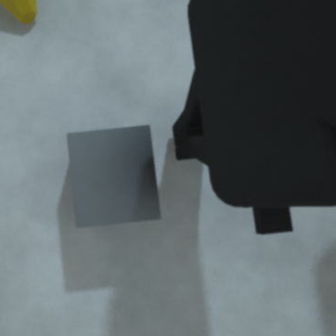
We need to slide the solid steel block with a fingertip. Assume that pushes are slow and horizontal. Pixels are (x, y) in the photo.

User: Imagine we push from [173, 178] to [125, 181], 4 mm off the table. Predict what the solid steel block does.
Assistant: It slides along with almost no turn.
